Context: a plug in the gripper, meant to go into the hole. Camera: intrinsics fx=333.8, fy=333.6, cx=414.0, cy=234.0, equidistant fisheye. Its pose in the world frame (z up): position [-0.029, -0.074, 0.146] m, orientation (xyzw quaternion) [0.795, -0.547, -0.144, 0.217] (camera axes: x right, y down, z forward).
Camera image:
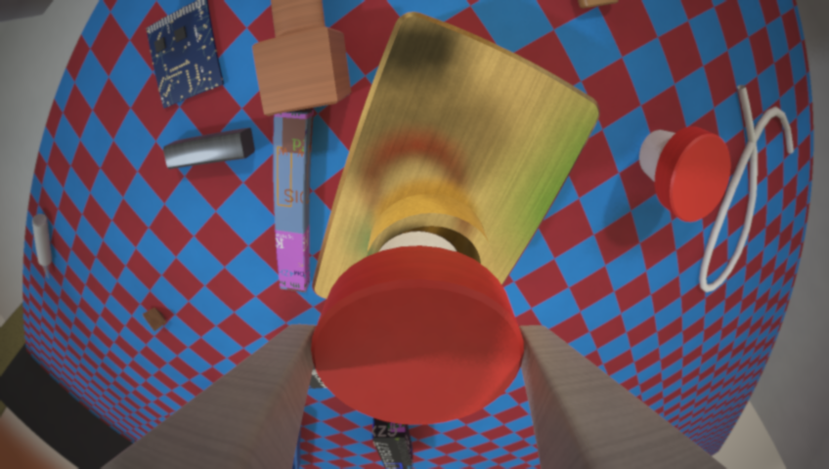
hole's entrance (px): (429, 271)
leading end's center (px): (417, 271)
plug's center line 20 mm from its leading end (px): (417, 314)
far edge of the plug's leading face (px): (420, 306)
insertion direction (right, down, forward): [-0.01, -0.50, 0.86]
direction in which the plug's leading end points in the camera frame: [0.01, -0.43, 0.90]
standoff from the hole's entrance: 3.2 mm
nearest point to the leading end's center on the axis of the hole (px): (430, 277)
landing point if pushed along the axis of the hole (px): (417, 265)
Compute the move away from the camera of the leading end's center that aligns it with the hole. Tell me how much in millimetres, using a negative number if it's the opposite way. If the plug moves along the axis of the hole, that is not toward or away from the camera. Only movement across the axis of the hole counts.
2.4
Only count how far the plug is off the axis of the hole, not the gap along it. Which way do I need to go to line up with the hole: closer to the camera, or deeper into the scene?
Deeper into the scene.
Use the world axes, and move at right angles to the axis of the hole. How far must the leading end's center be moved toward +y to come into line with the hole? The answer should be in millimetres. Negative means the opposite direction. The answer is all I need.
-4.3
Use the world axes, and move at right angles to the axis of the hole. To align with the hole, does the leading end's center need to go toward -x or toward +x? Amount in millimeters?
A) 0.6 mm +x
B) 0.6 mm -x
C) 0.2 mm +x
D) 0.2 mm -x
B
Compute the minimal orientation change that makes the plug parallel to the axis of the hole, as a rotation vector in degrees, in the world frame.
[3, -4, 0]
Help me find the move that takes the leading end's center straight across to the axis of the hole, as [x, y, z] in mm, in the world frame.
[-0.6, -4.3, 0.0]
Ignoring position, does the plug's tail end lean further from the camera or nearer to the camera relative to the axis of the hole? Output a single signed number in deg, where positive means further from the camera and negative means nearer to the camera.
-5
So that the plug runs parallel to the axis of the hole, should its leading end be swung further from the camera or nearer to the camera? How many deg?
5 deg nearer
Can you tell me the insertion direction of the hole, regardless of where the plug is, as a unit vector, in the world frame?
[0.00, 0.00, -1.00]
